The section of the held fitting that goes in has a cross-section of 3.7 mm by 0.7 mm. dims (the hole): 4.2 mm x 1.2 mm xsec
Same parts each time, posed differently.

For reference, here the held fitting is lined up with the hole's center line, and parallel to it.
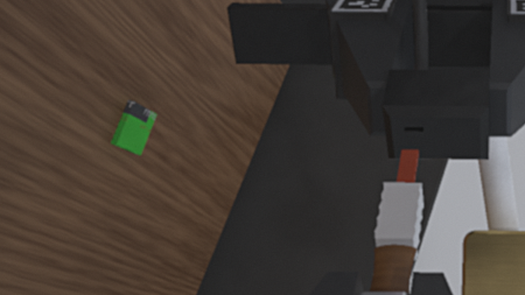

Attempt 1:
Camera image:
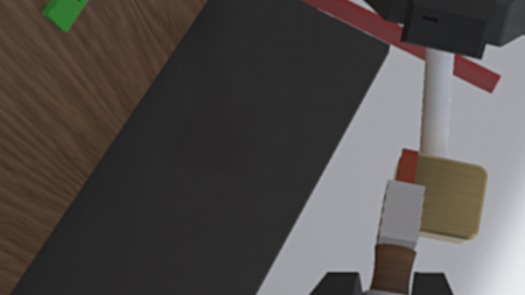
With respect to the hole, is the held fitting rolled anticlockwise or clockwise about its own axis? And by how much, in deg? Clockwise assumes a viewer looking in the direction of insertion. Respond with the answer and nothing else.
0°

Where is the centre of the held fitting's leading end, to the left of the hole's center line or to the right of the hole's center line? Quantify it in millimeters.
Left, 0.1 mm
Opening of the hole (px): [430, 19]
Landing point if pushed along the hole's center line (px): [429, 19]
